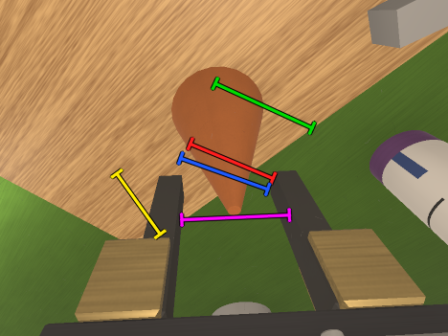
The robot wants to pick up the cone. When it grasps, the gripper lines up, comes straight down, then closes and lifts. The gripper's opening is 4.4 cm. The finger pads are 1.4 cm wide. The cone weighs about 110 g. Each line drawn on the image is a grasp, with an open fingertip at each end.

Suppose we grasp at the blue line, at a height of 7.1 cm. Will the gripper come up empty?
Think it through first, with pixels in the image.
Open fingertips: (180, 158) and (267, 189)
Way in: clear.
The fingers overlap it by 1.8 cm from their tips.
Width at the pads: 1.6 cm
Once gripped, the pads press on it about 20° from head-on.
Weight: about 110 g
Center of mass: (220, 128), 0.1 cm horizontally from the middle of where it's gripped
The pads can hold that.
Answer: No.
